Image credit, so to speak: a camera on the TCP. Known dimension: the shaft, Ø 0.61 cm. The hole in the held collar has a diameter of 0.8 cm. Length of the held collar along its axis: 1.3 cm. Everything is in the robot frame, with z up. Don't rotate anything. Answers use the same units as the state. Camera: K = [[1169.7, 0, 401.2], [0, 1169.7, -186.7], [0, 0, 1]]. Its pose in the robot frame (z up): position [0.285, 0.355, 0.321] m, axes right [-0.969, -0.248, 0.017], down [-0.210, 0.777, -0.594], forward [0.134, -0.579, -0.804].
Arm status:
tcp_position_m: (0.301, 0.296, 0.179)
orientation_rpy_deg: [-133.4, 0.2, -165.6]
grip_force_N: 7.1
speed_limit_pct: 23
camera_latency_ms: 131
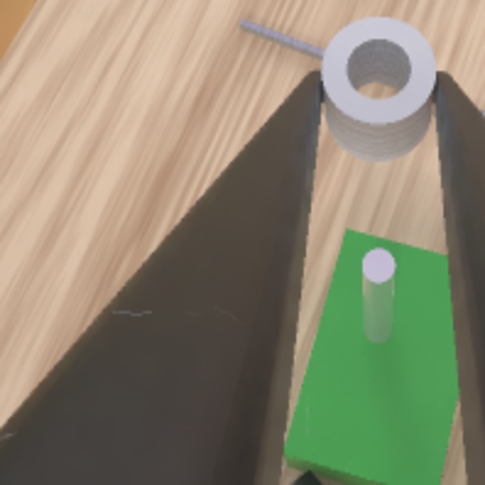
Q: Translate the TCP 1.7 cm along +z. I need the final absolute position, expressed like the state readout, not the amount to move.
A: (0.301, 0.296, 0.196)

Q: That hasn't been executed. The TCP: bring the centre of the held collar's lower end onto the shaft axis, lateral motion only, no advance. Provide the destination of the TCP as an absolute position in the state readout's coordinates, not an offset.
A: (0.301, 0.295, 0.179)
